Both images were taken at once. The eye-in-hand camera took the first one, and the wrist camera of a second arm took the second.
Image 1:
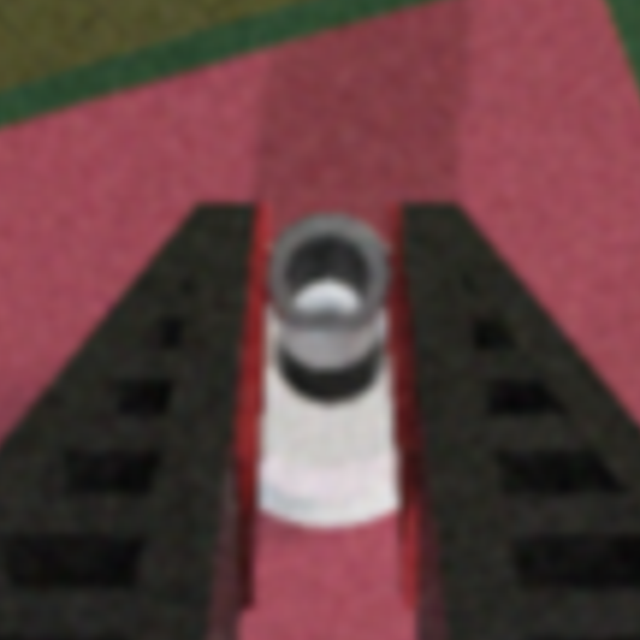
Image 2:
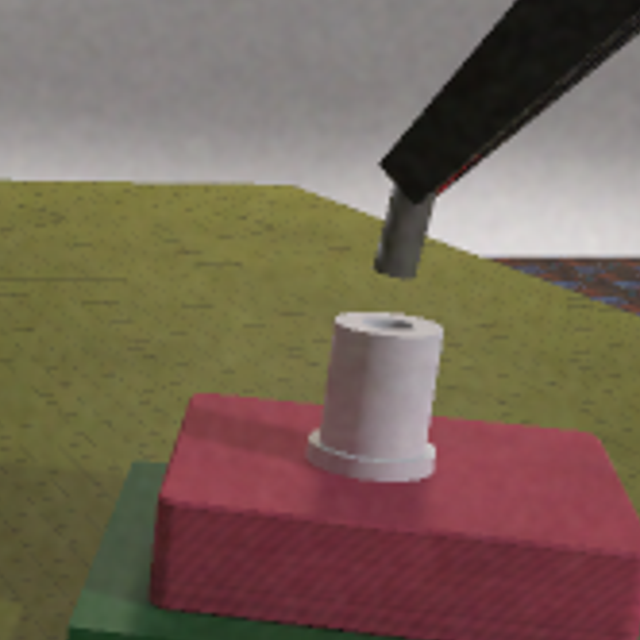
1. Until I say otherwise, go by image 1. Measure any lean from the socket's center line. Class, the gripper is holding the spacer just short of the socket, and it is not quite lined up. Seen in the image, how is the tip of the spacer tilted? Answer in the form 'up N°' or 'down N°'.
up 6°
